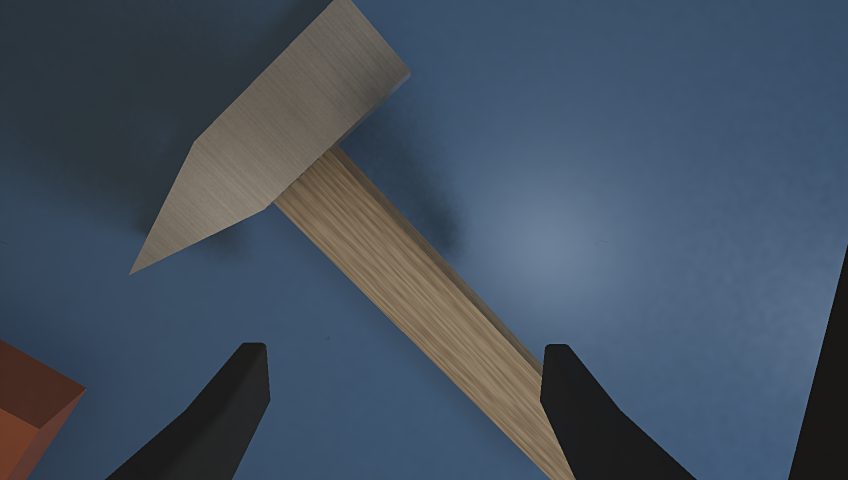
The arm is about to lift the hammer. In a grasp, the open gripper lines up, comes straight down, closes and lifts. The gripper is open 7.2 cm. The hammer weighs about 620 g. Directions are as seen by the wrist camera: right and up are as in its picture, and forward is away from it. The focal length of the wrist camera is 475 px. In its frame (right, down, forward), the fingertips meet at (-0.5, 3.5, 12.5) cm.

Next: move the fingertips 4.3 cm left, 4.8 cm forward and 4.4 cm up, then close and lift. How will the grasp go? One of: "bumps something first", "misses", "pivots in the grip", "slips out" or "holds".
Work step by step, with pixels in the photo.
Open fingertips: (192, 215) and (391, 218)
Their height above the table: 0.8 cm
Way in: a finger hits the hammer at (148, 255).
Answer: bumps something first
